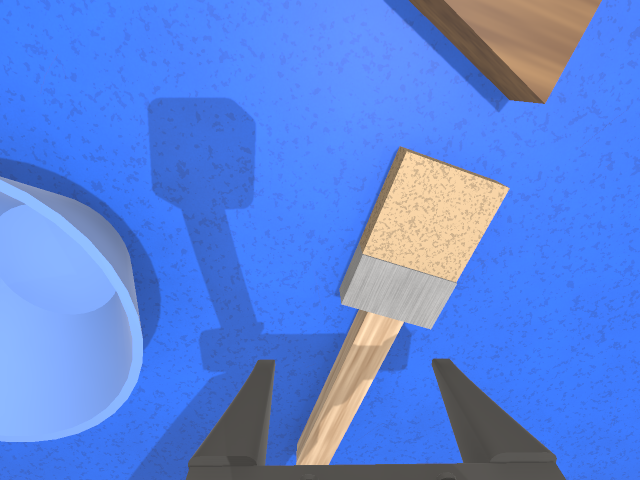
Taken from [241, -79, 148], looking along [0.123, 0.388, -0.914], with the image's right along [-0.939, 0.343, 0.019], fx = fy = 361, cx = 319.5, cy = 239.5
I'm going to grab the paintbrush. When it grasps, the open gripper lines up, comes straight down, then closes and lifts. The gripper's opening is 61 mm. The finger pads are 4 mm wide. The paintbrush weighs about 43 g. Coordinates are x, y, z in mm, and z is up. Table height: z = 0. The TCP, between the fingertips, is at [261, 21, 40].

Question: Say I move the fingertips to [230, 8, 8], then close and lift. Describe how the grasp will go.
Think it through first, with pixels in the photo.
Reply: Open fingertips: [334, 270] and [471, 270]
Their height above the table: 8 mm
Way in: clear.
The fingers overlap it by 5 mm from their tips.
Width at the pads: 47 mm
Once gripped, the pads press on it about 20° from head-on.
Weight: about 43 g
Center of mass: [381, 314], 27 mm horizontally from the middle of where it's gripped
The pads can hold that.
Answer: It's held firmly, and lifts cleanly.
